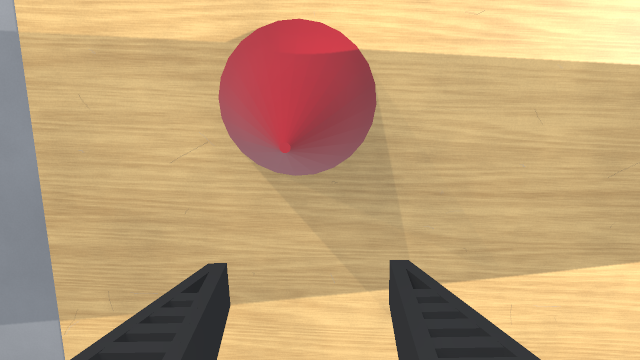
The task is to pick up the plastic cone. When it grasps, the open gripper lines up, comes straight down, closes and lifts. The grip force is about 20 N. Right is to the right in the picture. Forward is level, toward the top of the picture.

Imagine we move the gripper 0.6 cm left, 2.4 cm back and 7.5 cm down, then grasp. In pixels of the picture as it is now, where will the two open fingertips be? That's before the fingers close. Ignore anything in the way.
[247, 245] and [352, 243]

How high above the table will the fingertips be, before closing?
6.1 cm

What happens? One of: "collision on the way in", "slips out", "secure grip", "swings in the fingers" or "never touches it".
never touches it

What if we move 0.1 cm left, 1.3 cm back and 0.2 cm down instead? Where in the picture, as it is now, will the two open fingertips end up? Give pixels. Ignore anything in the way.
[227, 322] and [381, 320]

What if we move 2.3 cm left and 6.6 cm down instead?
[198, 197] and [310, 195]

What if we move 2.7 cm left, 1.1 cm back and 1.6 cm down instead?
[150, 290] and [292, 288]

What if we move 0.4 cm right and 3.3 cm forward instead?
[237, 168] and [410, 165]

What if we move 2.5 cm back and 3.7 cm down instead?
[250, 295] and [374, 293]

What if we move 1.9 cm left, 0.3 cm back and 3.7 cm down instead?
[191, 236] and [320, 234]

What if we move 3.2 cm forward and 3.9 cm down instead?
[244, 134] and [379, 131]
